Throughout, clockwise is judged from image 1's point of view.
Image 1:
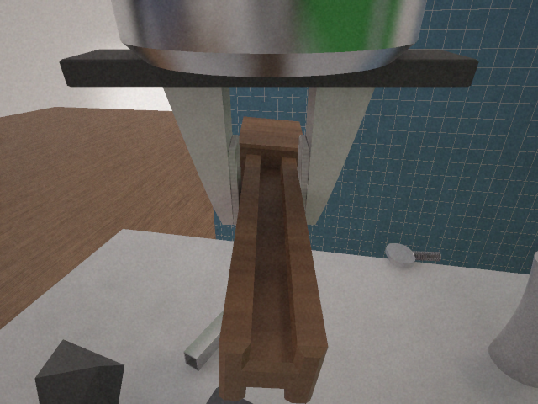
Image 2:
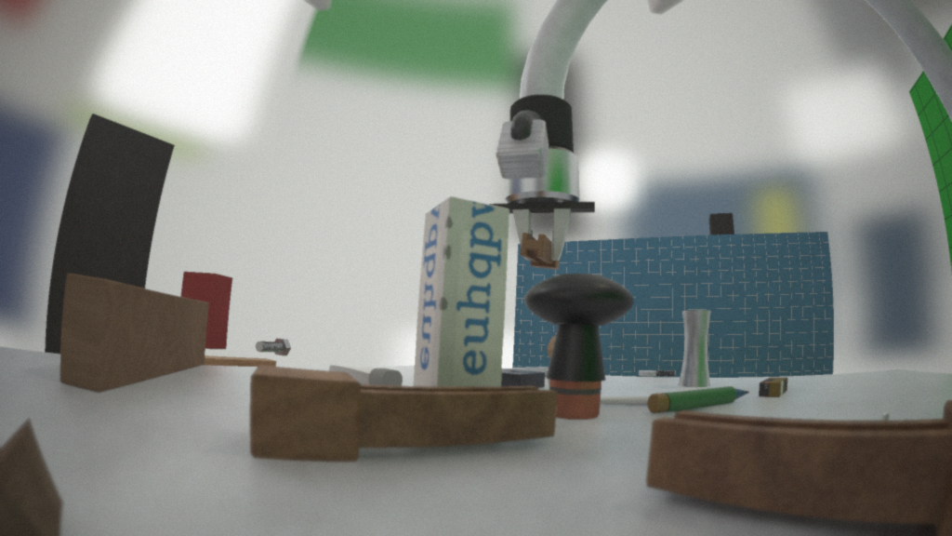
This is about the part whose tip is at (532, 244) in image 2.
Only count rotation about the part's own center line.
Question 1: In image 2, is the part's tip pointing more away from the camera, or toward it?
Toward

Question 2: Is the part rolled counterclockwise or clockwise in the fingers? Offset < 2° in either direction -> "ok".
Clockwise
